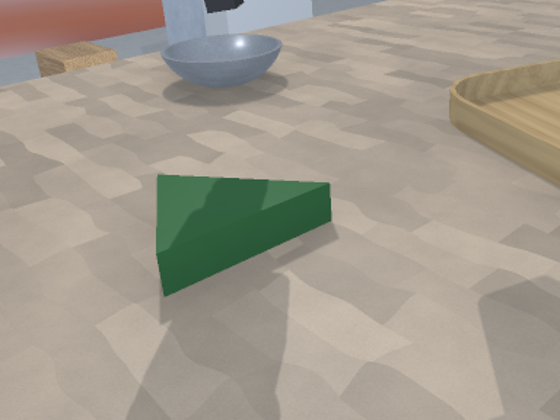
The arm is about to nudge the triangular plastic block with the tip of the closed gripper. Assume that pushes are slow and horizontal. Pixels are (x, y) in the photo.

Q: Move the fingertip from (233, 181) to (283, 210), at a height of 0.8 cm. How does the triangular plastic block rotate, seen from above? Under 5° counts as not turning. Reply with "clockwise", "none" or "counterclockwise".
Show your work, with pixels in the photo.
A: In the photo, it goes mostly right.
The center of mass is at (219, 219). Projected to the push's height, it's at (220, 223).
The push's line passes above the center of mass.
Pushing right, above the center of mass, turns it clockwise.
Answer: clockwise
